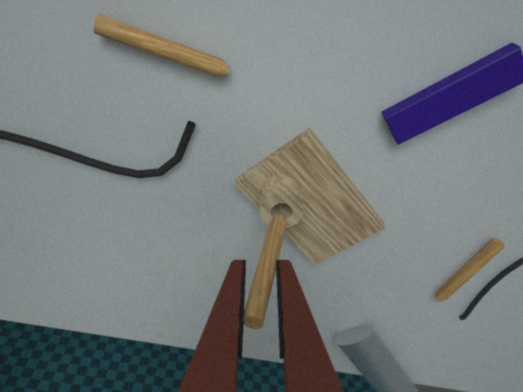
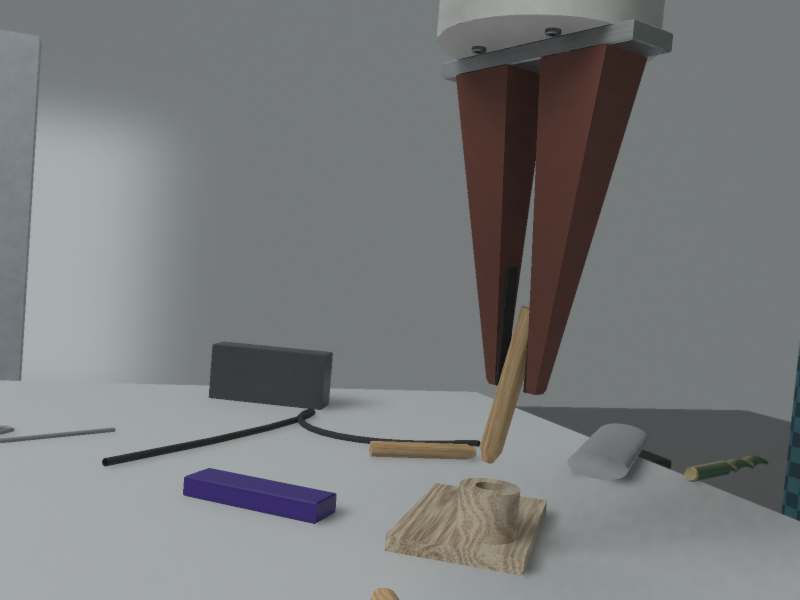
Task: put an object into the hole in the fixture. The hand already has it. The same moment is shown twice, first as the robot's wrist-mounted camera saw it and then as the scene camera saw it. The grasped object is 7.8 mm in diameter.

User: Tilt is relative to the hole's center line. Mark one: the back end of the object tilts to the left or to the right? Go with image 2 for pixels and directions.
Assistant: right

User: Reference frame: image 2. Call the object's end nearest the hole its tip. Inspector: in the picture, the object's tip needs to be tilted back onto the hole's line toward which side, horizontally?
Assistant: Right

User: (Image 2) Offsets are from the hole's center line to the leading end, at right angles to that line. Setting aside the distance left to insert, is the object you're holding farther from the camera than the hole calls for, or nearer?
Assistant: Nearer

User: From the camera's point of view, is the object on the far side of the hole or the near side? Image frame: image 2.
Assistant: The near side

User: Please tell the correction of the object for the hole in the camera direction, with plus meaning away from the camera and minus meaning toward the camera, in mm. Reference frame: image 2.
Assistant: +3.7 mm

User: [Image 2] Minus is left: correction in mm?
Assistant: 1.6 mm

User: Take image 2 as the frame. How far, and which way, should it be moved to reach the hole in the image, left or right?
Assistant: 1.6 mm right

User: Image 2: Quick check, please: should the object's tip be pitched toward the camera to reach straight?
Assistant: Yes

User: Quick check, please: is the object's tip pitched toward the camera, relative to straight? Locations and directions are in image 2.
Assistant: No

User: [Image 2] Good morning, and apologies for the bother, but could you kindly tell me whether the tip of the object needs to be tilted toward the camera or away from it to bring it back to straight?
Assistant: Toward
